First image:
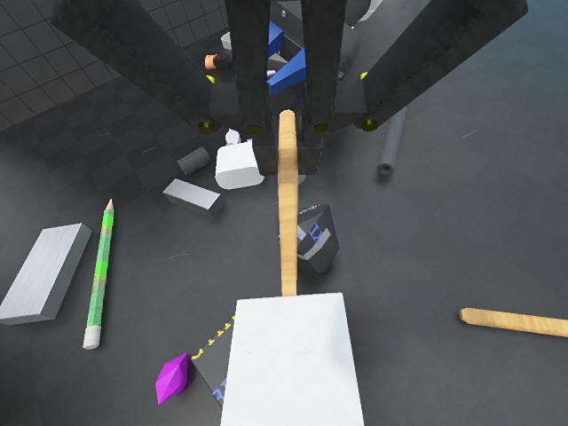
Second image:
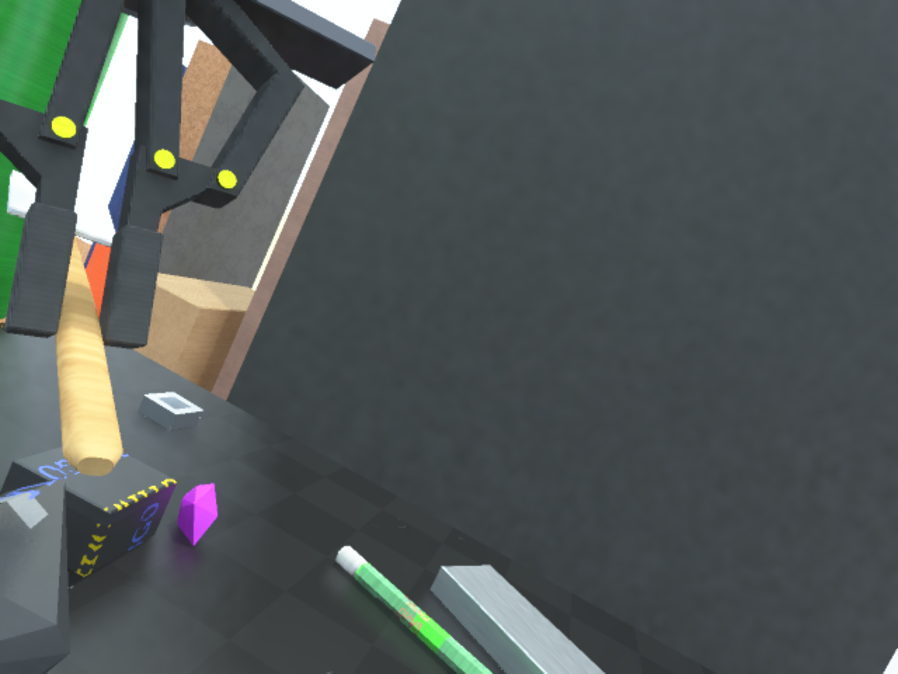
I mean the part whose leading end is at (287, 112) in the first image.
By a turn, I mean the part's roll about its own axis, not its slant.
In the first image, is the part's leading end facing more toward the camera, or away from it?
Away
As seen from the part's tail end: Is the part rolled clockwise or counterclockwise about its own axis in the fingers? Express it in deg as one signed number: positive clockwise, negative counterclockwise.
-8
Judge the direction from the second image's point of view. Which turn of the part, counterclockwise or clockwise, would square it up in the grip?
Counterclockwise
